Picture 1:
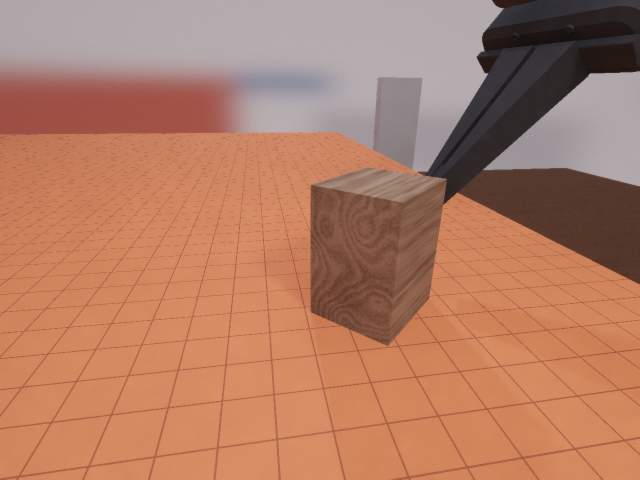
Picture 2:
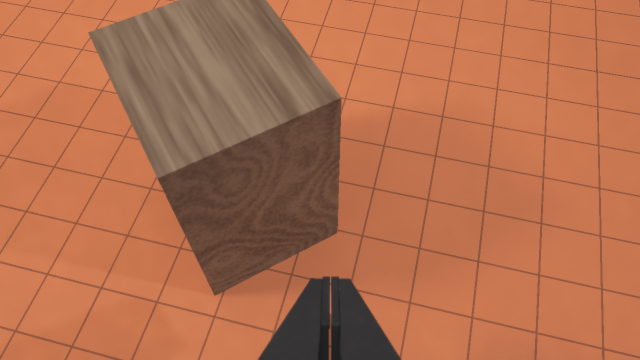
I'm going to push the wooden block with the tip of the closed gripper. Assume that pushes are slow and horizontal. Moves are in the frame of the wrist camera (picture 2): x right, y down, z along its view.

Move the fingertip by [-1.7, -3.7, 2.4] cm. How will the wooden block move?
It slides, and turns counterclockwise by about 10° (seen from above).

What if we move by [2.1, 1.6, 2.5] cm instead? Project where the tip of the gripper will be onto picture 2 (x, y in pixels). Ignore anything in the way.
[405, 347]

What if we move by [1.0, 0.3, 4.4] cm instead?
[360, 285]
